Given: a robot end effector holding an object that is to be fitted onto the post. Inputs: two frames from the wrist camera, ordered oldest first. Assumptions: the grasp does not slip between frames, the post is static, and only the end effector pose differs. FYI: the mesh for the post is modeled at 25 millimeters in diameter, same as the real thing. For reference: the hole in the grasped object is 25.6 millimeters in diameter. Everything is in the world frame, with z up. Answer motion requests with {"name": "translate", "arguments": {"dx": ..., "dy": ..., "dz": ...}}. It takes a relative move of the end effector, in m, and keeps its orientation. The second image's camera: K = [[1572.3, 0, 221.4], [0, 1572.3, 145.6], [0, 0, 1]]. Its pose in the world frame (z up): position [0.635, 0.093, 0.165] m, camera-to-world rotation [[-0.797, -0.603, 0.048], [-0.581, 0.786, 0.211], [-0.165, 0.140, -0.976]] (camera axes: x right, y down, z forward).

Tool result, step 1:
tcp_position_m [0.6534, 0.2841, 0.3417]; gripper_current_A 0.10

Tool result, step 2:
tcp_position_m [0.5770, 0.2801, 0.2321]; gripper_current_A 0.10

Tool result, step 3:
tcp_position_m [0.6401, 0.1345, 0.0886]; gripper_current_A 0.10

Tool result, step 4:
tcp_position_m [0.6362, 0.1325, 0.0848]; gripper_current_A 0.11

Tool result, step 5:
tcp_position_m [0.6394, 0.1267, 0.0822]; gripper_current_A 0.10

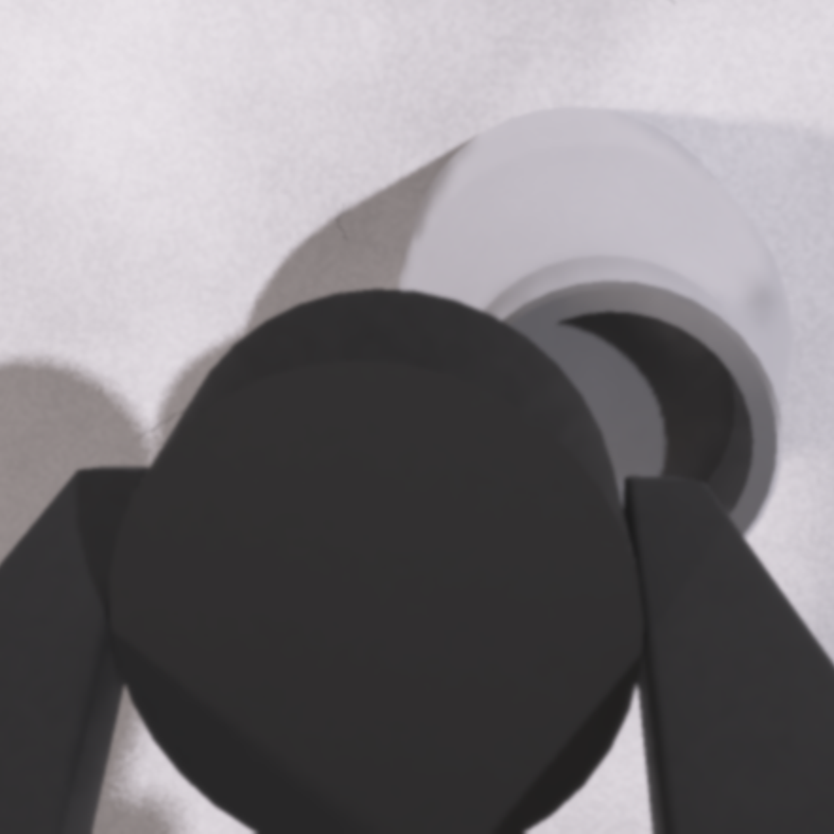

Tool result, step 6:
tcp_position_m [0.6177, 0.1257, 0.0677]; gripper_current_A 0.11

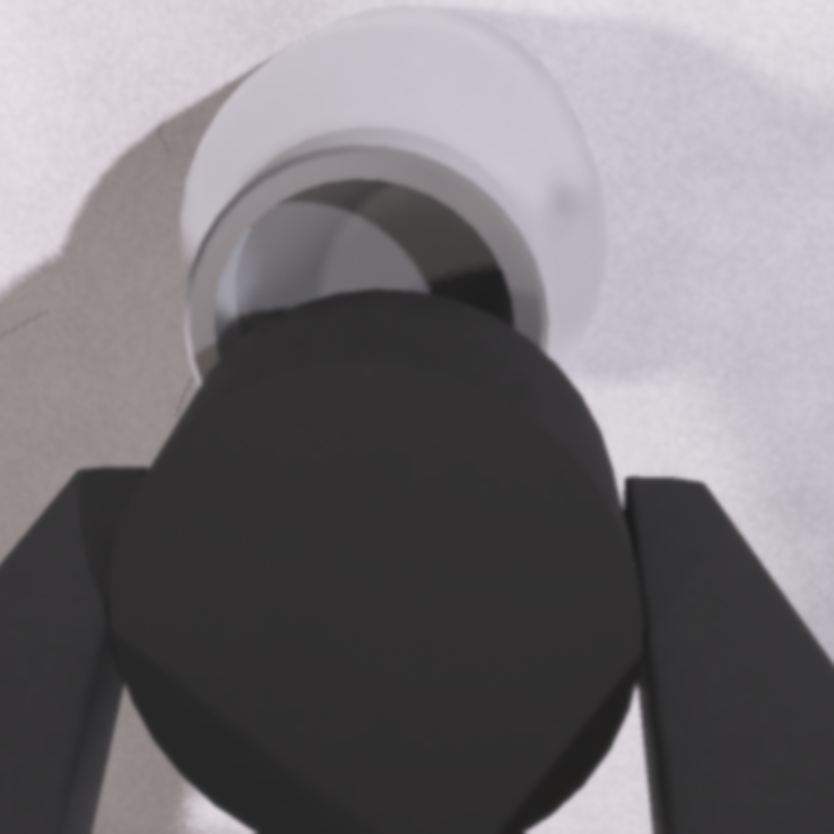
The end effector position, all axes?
[0.6177, 0.1257, 0.0677]

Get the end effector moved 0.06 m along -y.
{"name": "translate", "arguments": {"dx": 0.0000, "dy": -0.0600, "dz": 0.0000}}

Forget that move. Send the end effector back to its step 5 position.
{"name": "translate", "arguments": {"dx": 0.0217, "dy": 0.0010, "dz": 0.0145}}

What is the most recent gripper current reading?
0.11 A
